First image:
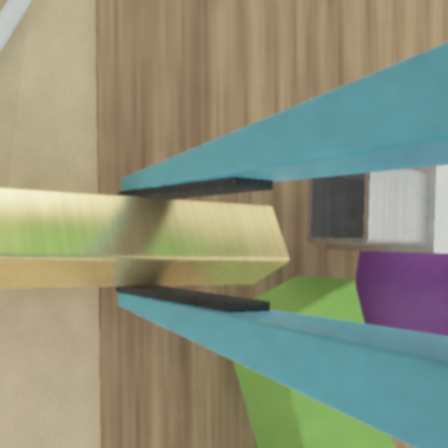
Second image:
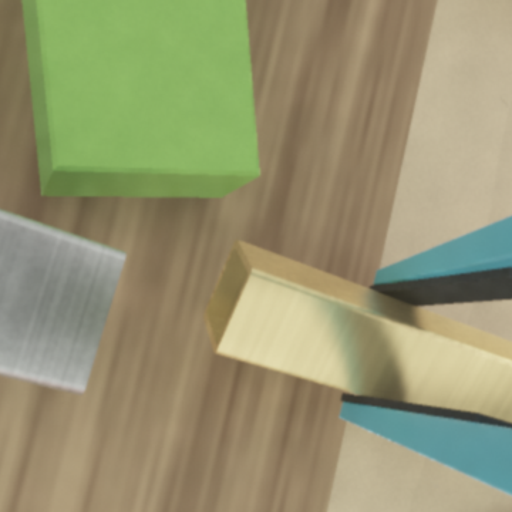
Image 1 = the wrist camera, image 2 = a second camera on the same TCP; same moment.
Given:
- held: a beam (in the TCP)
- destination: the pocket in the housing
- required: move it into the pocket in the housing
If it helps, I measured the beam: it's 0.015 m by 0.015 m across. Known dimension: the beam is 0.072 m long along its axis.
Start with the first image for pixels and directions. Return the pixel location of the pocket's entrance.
(336,204)

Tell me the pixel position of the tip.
(260,245)

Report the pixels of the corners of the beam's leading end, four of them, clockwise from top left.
(234,232), (271,203), (290,260), (250,285)

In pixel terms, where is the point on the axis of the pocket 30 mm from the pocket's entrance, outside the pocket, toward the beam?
(242,197)

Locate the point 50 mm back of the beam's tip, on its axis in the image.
(72,240)

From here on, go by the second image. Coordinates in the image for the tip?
(226,294)

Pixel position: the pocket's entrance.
(94,324)

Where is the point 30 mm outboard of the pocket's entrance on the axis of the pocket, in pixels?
(287,380)

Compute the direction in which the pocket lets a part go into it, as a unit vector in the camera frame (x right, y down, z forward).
[-0.84, -0.28, -0.46]

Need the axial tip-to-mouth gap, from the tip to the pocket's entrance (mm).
18.5 mm

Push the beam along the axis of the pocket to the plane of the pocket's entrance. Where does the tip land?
(109,255)

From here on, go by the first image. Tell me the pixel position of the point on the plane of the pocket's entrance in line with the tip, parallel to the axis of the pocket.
(315,247)

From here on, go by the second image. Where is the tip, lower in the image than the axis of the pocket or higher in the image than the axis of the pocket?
higher

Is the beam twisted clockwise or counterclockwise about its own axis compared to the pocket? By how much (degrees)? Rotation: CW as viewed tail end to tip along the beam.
counterclockwise, 26.9 deg

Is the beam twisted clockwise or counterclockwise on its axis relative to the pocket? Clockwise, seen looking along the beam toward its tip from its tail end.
counterclockwise

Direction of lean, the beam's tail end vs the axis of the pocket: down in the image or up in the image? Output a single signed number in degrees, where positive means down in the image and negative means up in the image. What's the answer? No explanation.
-0.3

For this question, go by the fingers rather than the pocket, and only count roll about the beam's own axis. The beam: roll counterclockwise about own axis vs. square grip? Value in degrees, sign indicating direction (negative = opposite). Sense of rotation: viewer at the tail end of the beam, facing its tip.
26.9

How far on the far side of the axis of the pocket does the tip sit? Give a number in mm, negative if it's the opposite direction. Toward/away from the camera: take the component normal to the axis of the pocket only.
7.5

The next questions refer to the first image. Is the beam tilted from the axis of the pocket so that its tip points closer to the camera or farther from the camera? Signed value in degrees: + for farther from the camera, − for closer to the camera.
0.2

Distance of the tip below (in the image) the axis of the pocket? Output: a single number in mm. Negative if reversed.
11.1

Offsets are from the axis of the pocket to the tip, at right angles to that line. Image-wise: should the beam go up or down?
Up
